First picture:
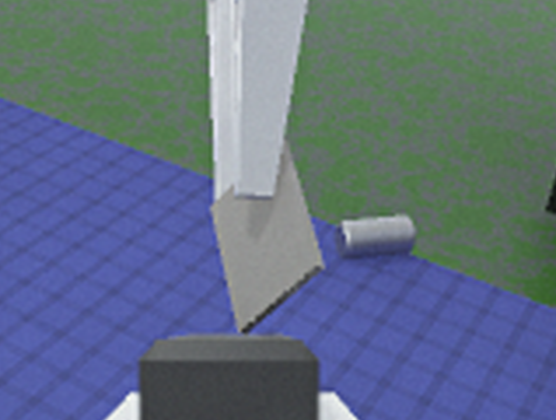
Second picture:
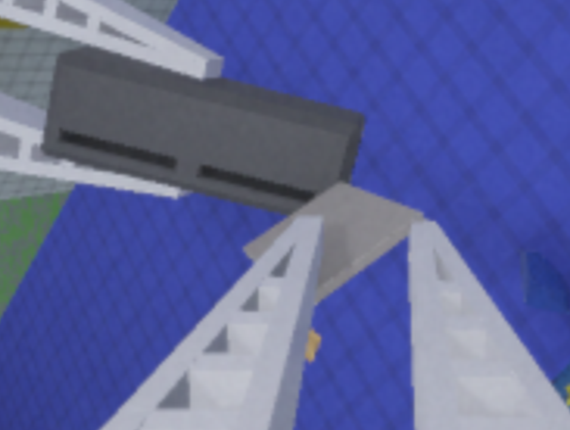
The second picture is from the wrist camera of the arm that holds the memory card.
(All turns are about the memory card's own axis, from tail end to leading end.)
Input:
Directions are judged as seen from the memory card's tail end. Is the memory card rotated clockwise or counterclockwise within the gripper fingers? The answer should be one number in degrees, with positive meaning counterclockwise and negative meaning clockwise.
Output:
29
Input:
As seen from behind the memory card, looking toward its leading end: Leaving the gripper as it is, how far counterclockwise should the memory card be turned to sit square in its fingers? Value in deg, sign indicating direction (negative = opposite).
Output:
-29
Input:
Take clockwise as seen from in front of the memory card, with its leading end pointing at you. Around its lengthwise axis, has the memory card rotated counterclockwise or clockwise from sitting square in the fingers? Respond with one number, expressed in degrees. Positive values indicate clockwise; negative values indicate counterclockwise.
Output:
29
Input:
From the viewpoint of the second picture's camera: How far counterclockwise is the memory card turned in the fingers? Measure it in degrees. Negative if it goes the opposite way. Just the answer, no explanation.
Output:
29
